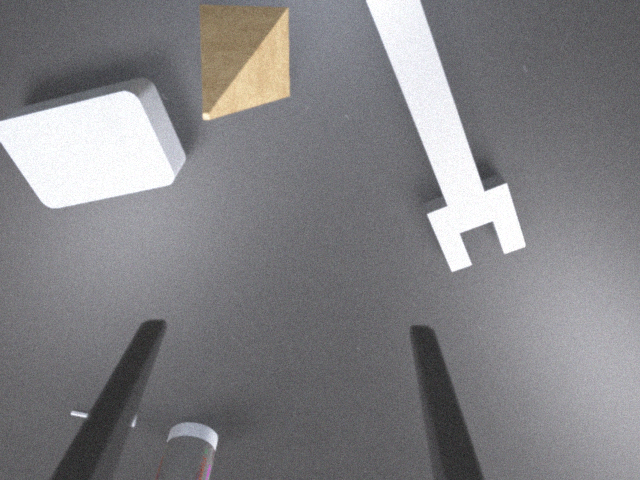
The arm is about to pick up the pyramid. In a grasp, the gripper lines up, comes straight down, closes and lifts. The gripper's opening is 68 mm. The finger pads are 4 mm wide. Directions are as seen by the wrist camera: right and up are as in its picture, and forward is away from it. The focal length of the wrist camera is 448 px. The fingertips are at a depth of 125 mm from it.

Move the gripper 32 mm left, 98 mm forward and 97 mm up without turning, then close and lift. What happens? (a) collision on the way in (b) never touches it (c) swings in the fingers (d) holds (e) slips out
d

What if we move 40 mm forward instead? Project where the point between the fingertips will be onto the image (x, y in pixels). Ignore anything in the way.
(295, 305)

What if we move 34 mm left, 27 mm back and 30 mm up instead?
(123, 213)

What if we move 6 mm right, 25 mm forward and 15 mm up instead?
(311, 267)

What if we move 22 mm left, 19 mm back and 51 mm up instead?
(190, 125)
